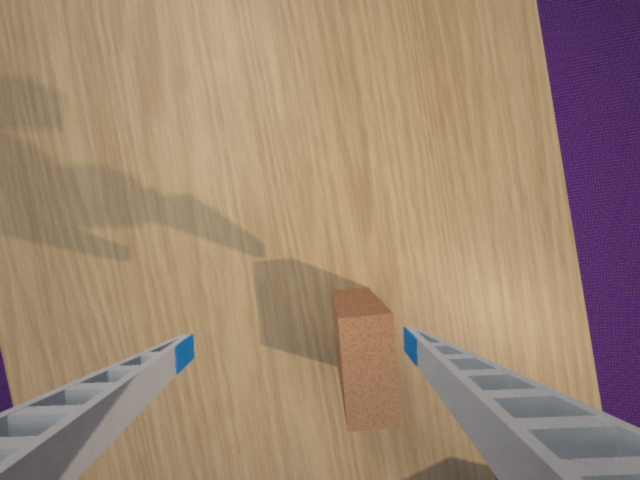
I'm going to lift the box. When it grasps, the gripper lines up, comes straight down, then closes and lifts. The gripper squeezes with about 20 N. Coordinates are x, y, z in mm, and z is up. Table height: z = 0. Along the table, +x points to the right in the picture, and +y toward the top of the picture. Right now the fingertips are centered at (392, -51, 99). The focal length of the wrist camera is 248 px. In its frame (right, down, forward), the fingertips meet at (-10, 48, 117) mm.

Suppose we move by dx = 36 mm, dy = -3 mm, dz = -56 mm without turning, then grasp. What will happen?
It's held firmly, and lifts cleanly.

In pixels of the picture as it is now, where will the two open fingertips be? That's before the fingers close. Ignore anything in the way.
(286, 314) and (427, 309)

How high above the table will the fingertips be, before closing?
43 mm

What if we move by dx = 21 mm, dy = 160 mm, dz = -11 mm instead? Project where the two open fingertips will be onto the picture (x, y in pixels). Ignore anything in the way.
(243, 19) and (440, 15)
